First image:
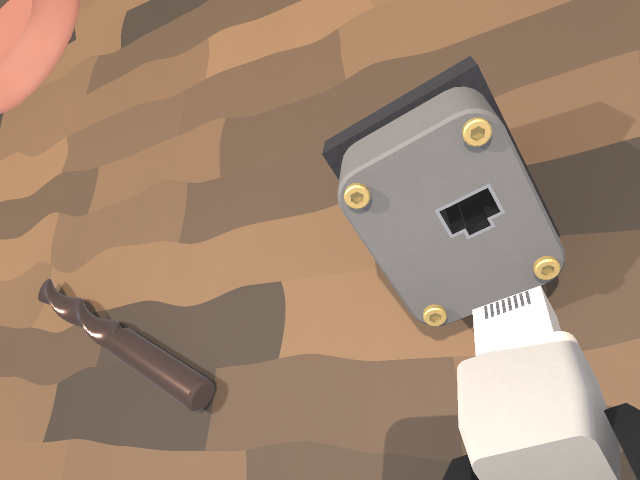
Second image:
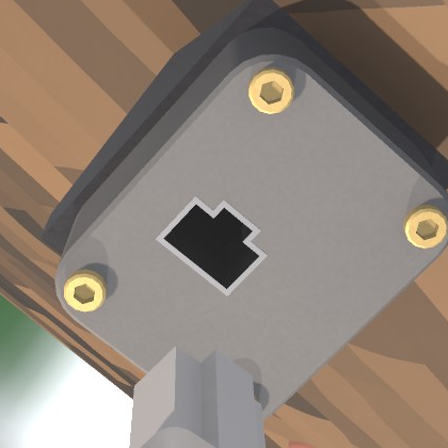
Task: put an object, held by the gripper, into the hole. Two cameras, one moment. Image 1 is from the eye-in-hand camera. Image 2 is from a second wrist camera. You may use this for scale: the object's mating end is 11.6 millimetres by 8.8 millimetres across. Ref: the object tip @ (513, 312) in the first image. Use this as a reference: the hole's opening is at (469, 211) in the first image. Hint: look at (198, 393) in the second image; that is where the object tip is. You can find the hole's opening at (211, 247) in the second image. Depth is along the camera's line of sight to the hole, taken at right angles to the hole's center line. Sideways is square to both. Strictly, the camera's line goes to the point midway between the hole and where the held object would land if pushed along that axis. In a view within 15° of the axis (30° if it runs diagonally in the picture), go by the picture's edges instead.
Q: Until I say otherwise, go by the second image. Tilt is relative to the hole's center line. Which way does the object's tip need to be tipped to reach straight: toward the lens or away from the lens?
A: Away from the lens, by 7°.

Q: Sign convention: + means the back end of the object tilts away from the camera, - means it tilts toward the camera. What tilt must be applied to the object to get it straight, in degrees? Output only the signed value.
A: -7

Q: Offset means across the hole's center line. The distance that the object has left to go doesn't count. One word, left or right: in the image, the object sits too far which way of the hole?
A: left

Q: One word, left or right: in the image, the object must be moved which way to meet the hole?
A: right

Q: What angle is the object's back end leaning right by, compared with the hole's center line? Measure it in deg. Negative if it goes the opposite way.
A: +2

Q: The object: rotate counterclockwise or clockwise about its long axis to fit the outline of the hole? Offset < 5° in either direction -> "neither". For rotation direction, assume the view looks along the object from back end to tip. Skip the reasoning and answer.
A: neither
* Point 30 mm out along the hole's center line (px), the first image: (495, 285)
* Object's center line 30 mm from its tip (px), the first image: (541, 462)
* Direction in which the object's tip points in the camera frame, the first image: [0.20, -0.48, 0.85]
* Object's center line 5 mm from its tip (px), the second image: (198, 426)
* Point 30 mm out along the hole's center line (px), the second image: (210, 355)
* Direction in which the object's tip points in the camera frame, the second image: [-0.03, -0.46, 0.89]
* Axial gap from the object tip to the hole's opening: 39 mm
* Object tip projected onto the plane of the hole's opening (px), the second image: (203, 242)
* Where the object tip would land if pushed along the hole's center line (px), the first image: (474, 208)

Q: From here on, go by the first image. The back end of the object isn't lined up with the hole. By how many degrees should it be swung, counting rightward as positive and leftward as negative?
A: +6°

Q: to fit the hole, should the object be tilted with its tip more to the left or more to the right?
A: left
